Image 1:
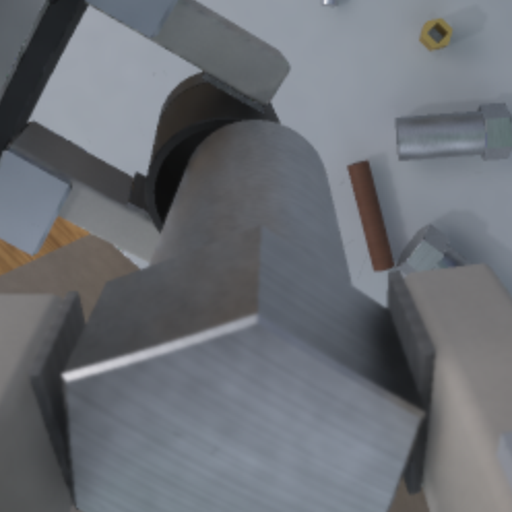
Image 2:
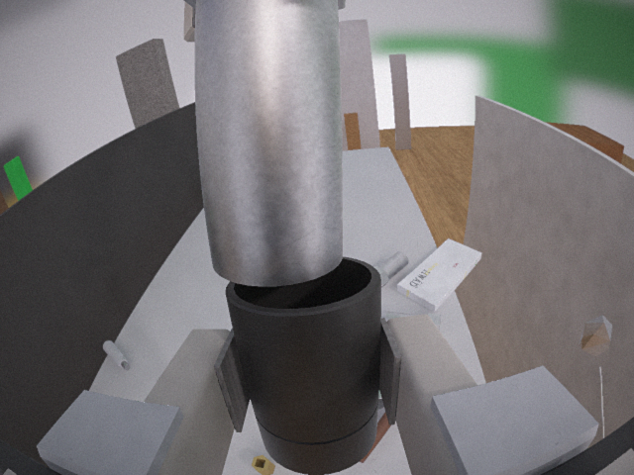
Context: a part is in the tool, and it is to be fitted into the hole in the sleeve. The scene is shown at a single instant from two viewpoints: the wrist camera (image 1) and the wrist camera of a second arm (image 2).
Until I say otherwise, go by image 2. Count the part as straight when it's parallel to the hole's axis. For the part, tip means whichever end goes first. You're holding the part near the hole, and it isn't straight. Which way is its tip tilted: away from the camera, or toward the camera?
away

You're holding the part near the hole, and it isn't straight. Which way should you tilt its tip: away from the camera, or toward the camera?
toward

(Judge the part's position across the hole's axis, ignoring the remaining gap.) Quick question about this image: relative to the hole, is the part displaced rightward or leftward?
It's displaced leftward.

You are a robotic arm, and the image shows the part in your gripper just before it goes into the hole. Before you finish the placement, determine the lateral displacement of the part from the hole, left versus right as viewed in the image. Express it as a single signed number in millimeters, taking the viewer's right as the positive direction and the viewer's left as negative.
-5 mm

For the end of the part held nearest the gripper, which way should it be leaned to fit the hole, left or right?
left

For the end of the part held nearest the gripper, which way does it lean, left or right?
right

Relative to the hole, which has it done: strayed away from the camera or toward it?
away

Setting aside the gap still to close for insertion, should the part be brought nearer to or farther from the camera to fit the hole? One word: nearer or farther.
nearer

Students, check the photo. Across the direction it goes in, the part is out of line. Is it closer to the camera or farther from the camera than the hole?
Farther
